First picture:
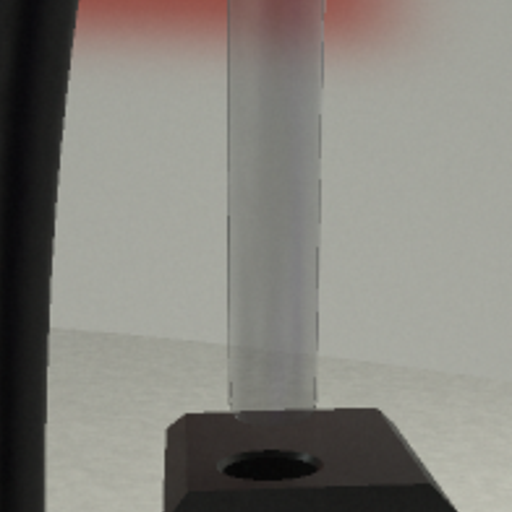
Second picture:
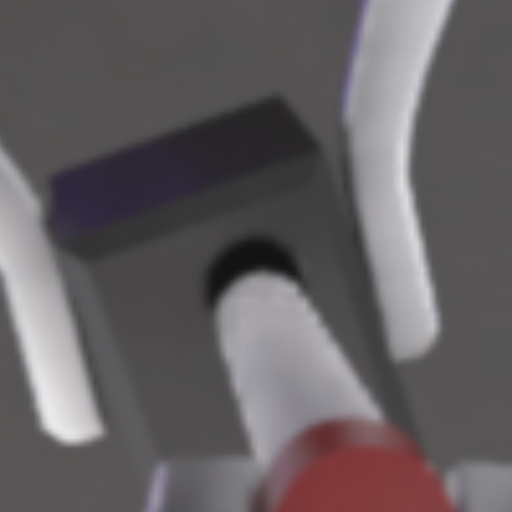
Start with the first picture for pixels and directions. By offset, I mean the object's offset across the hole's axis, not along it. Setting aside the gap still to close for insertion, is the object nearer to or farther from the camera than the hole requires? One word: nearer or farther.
farther
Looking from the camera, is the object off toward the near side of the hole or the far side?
Far side
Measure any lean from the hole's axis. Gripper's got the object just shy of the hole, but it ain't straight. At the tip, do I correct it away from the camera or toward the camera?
Toward
